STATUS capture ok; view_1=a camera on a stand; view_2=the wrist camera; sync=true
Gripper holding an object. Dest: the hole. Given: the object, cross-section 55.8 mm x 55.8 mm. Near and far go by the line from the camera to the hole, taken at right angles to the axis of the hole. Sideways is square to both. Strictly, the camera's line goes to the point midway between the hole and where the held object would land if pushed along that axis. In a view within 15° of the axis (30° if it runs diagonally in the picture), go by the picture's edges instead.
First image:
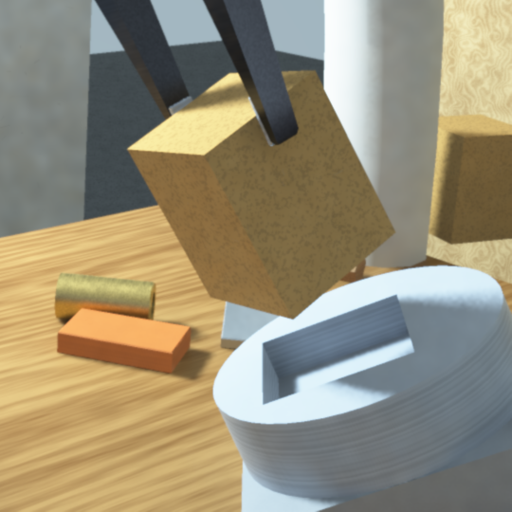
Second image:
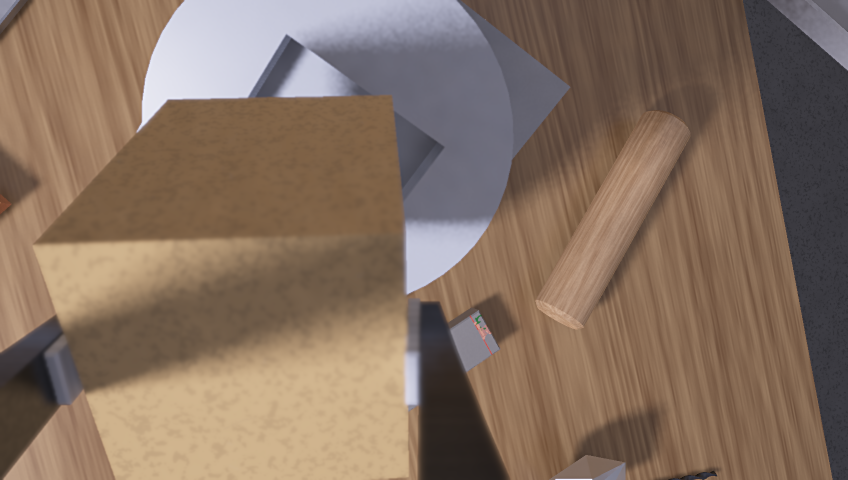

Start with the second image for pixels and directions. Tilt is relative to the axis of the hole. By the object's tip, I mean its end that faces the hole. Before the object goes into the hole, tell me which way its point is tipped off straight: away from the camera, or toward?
Toward

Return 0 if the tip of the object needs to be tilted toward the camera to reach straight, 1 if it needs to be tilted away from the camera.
1

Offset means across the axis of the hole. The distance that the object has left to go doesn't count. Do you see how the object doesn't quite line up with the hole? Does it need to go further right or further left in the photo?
It needs to go further right.

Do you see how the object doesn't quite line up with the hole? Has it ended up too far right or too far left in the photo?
It's ended up too far left.

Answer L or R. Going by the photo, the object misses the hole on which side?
L

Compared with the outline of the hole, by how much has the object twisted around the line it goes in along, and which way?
Anticlockwise, 36°.

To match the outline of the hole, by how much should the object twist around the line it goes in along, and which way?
Clockwise, 36°.

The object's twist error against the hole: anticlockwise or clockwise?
The twist error is anticlockwise.

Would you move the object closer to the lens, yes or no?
No

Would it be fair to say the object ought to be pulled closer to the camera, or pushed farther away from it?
pushed

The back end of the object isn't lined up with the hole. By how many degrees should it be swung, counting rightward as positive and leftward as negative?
-7°

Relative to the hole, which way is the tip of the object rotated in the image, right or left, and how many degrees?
Left, 7 degrees

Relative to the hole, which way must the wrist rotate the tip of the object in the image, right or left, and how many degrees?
Right, 7 degrees
